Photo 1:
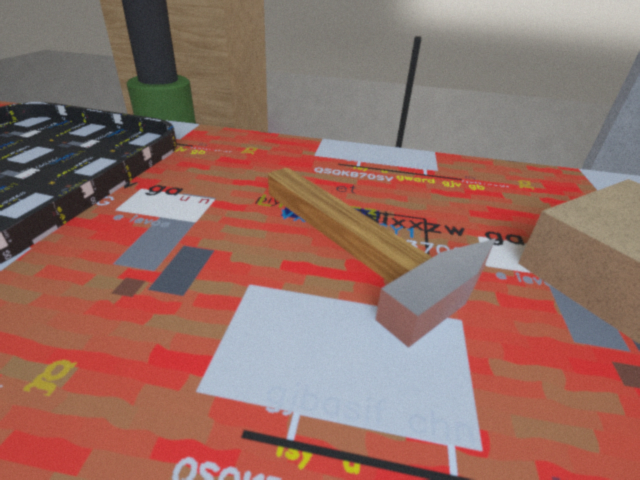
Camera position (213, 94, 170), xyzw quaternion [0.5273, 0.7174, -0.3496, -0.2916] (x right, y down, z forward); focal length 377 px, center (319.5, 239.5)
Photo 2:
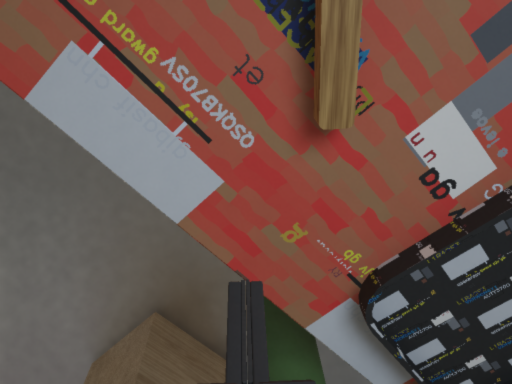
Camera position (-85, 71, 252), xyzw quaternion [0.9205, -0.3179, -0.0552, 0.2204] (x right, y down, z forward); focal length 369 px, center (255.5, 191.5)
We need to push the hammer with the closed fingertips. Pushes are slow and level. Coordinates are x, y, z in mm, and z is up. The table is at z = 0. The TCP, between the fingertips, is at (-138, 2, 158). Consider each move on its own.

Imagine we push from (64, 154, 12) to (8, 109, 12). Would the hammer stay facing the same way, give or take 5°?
Yes.

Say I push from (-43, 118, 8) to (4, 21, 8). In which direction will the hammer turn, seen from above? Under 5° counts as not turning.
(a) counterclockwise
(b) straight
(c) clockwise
a

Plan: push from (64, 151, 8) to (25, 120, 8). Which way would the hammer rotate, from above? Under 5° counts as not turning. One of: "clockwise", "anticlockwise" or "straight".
straight

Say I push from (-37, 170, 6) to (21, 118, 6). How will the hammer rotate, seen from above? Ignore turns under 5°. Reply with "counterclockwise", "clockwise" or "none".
none

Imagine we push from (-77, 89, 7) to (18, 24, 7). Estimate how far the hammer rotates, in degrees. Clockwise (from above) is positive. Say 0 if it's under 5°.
-44

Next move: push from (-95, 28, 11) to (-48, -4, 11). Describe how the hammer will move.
It slides, and turns counterclockwise by about 15° (seen from above).

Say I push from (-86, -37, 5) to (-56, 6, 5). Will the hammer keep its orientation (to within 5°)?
Yes

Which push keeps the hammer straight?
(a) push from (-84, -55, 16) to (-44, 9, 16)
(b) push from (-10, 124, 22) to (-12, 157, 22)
(a)
